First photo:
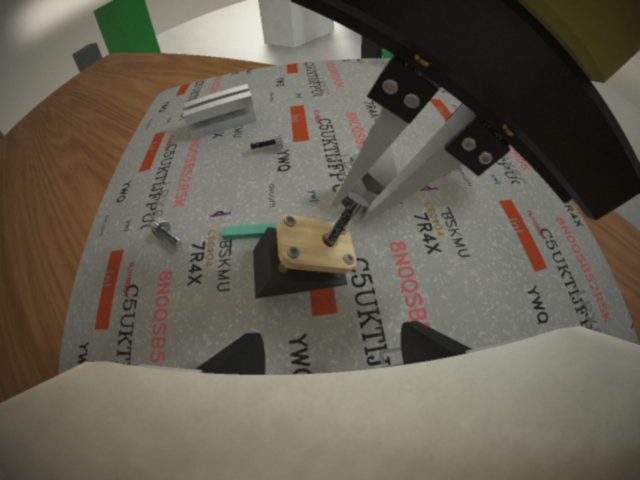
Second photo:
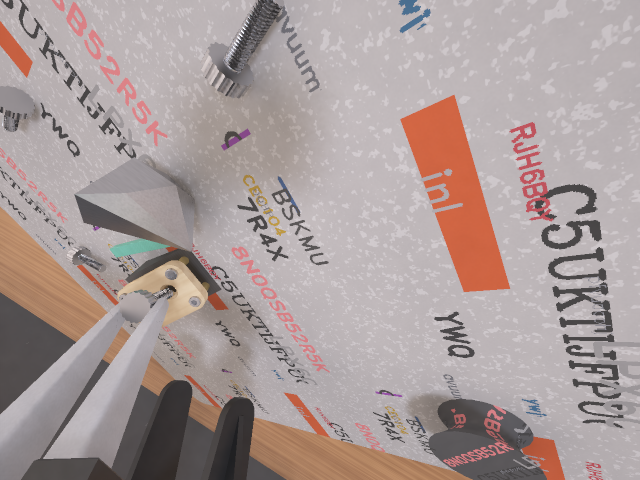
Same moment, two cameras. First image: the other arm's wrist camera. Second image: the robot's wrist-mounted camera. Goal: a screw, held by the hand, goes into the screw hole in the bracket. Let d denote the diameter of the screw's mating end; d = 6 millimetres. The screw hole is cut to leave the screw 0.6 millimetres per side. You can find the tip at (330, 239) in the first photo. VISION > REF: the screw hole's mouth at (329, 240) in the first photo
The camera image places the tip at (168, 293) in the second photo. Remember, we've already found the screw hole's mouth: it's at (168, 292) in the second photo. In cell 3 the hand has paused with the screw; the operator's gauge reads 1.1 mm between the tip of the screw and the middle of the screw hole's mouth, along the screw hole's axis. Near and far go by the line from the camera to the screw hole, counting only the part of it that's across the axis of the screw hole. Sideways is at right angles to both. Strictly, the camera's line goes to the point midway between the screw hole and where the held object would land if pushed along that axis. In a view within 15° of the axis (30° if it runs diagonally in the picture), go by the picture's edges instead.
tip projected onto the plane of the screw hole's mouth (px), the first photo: (329, 240)
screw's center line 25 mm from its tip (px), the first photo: (355, 202)
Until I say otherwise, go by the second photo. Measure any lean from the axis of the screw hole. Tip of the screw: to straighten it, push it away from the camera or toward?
Toward
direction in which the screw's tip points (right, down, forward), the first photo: [-0.49, 0.76, 0.43]
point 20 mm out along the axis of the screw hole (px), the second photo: (149, 314)
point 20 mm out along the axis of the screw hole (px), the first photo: (347, 218)
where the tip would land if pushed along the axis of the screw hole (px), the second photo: (169, 292)
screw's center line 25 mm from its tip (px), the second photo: (138, 306)
